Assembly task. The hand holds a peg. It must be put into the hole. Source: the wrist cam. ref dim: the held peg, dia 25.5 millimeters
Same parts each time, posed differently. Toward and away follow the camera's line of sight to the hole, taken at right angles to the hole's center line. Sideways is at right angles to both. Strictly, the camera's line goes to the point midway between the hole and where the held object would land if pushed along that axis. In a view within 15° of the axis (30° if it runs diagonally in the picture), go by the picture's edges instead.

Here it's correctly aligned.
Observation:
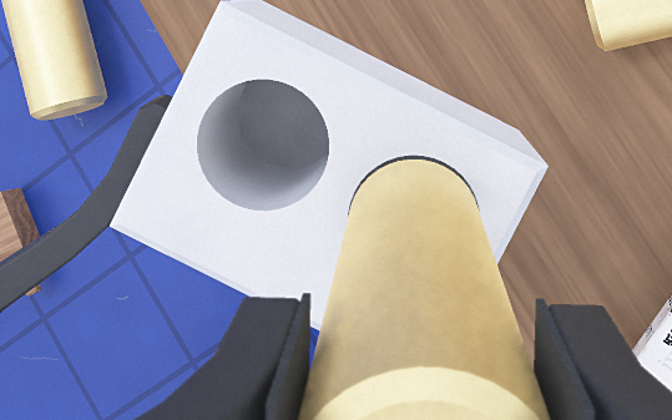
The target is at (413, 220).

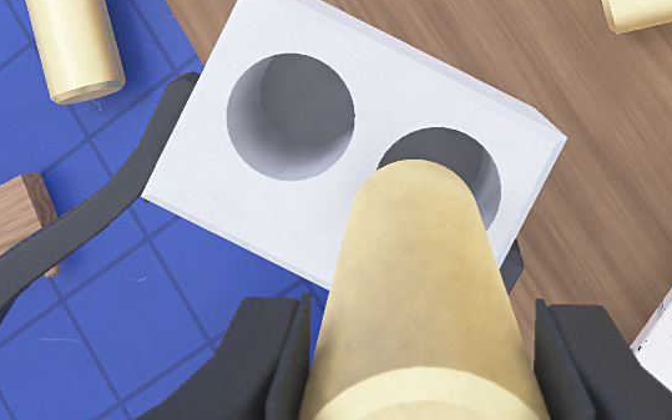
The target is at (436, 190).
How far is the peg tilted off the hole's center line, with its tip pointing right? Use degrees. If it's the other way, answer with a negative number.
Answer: 0

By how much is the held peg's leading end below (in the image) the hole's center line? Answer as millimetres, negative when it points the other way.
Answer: 4.7

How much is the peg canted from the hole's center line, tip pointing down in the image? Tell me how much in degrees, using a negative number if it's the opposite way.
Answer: 0

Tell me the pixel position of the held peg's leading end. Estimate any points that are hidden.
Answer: (413, 221)

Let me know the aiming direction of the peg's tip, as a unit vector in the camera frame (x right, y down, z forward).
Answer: [0.01, -0.06, 1.00]

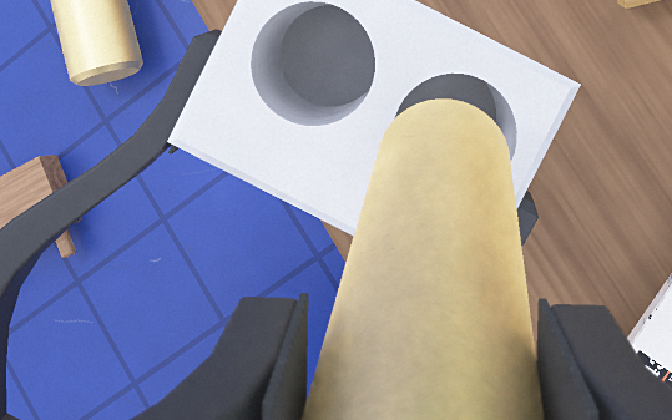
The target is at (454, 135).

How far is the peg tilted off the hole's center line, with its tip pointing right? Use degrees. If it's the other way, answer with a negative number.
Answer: 4

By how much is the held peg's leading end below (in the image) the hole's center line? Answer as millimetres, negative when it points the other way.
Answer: 2.9

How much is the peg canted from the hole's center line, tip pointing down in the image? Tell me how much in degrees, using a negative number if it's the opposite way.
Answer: -11

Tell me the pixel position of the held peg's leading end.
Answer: (443, 159)

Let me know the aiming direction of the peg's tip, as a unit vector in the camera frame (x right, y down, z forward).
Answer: [0.07, -0.22, 0.97]

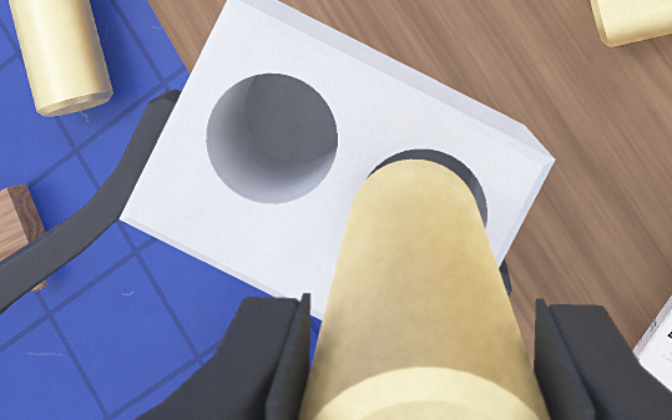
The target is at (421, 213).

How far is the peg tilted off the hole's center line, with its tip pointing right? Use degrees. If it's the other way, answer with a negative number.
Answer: 0

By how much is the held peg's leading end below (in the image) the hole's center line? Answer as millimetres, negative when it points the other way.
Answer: 1.0

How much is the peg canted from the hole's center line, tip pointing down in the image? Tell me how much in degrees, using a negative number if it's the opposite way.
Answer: 0

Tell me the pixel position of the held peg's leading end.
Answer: (413, 221)

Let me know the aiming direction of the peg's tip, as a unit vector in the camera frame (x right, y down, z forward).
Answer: [0.01, -0.06, 1.00]

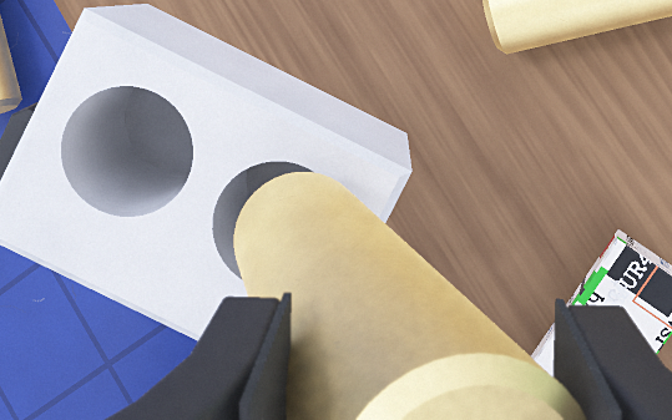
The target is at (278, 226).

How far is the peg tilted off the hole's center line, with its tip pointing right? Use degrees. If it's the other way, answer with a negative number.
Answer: -12

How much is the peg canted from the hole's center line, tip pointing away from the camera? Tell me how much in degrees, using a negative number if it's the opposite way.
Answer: 7

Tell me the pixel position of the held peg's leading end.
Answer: (299, 235)

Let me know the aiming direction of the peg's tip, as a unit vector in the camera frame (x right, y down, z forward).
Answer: [-0.25, -0.03, 0.97]

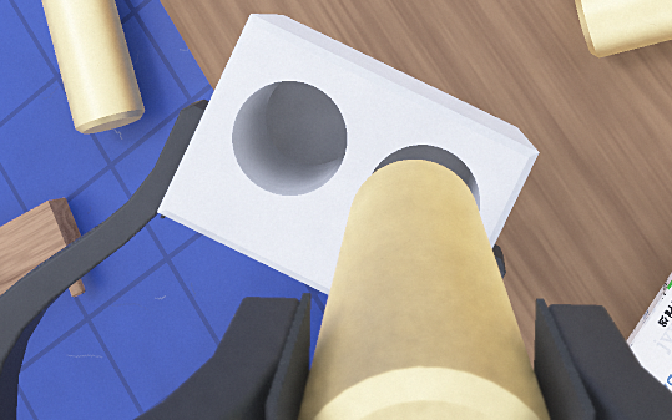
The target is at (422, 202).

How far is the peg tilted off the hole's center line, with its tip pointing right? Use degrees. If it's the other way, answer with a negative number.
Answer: -1

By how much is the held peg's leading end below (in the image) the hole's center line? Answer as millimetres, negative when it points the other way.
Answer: -1.5

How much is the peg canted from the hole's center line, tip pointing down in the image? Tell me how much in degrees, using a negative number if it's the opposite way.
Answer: -2

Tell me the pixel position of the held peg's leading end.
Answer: (413, 221)

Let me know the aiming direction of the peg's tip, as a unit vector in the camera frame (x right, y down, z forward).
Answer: [0.01, -0.06, 1.00]

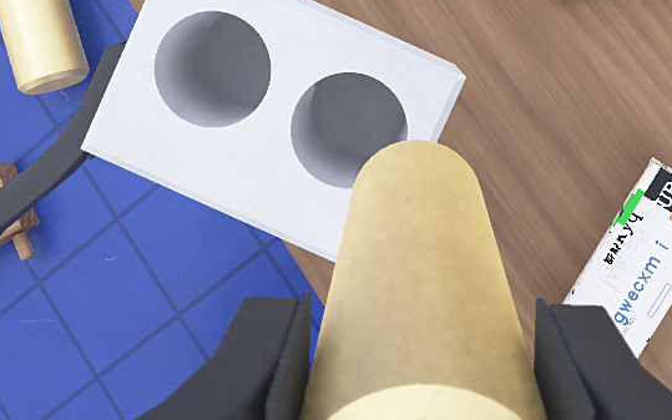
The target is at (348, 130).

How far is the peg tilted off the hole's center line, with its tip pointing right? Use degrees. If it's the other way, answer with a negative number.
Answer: 0

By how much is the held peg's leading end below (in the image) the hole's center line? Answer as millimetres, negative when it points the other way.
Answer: 10.6

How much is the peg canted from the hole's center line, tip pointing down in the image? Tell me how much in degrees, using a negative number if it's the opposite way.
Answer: -4

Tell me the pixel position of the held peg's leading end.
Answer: (416, 201)

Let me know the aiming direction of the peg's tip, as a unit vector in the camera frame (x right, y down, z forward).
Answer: [0.01, -0.11, 0.99]

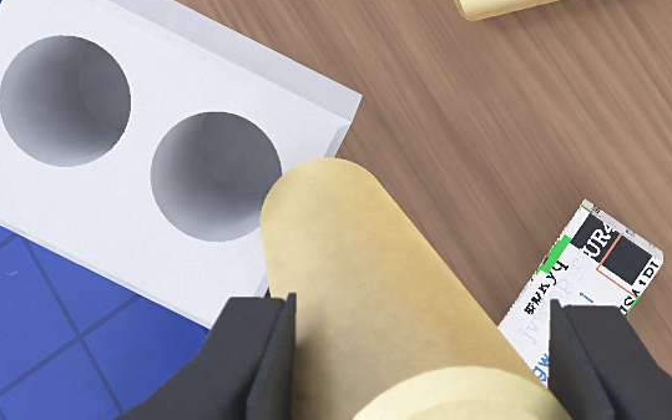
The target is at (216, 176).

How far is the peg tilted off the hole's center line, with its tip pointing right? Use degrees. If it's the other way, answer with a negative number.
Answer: -11

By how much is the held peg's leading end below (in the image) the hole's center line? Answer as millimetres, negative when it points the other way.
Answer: 7.9

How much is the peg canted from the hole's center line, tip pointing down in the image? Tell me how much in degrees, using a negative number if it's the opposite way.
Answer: 0

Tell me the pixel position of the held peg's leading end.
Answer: (325, 220)

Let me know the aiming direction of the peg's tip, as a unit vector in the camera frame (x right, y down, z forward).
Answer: [-0.19, -0.06, 0.98]
